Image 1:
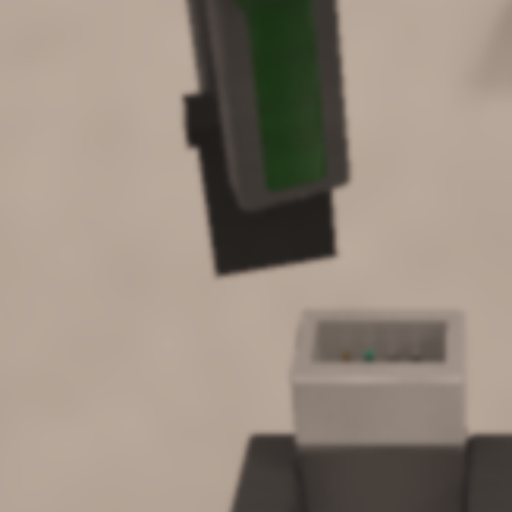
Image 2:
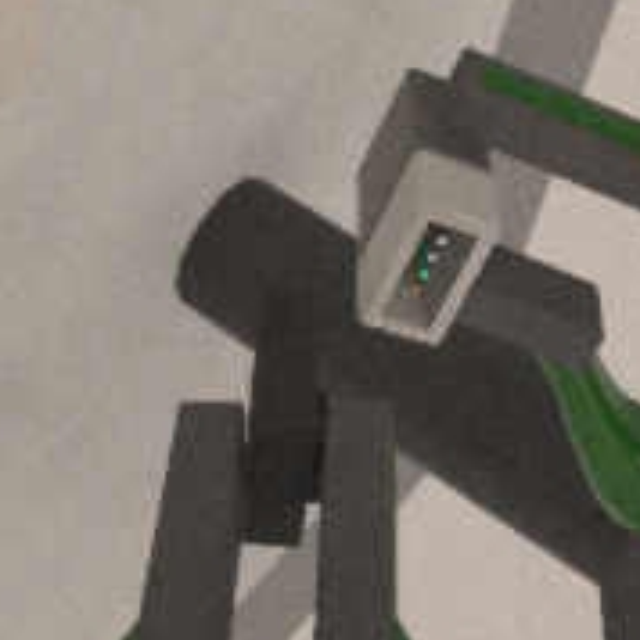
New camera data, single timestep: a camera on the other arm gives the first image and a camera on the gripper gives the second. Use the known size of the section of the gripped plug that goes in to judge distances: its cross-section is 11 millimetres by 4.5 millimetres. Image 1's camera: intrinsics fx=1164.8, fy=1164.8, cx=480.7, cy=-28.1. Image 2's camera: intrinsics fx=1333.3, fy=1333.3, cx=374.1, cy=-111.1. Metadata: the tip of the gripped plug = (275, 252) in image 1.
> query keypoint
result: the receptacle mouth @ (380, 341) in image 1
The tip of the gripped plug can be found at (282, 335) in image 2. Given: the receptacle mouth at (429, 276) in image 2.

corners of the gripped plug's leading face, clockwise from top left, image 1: (213, 245), (330, 226), (337, 259), (215, 280)
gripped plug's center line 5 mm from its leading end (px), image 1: (270, 211)
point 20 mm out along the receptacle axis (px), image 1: (369, 154)
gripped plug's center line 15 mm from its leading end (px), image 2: (279, 464)
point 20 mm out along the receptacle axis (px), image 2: (443, 448)
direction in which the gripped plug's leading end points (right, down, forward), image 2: [-0.05, -0.39, 0.92]
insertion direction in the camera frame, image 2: [-0.02, -0.39, 0.92]
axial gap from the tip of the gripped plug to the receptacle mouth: 0.8 mm
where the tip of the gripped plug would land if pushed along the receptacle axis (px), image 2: (282, 329)
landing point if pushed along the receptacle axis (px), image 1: (275, 259)
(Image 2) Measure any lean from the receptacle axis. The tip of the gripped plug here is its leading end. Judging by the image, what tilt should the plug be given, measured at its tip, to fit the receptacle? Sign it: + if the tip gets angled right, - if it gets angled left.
2°
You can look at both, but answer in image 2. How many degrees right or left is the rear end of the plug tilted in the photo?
2° right.
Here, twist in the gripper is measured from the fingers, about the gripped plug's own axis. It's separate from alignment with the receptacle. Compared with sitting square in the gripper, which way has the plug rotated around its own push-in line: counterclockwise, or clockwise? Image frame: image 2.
It has rotated clockwise, by 9 degrees.
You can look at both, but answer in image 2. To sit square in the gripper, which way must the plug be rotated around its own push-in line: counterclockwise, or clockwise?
It must be rotated counterclockwise, by 9 degrees.
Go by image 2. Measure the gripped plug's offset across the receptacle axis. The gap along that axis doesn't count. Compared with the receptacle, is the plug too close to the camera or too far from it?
Too far
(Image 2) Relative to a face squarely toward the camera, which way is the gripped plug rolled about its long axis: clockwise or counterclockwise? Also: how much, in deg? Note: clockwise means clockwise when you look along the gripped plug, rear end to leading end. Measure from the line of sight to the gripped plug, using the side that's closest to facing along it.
clockwise, 6°
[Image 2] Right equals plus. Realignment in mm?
13.3 mm
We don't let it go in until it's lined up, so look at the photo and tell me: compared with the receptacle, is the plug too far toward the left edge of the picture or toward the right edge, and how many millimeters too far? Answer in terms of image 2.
Toward the left edge, 13.3 mm
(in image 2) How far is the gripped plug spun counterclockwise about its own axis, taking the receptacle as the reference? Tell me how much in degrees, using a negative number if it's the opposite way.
14
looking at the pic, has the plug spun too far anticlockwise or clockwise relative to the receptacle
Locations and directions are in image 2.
anticlockwise
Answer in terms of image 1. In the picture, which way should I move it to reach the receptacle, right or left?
right
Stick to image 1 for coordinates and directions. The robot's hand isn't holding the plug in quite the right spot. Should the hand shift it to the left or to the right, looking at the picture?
It should shift it to the right.
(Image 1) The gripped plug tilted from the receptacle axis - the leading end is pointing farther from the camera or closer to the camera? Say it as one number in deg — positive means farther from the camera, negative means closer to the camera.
2
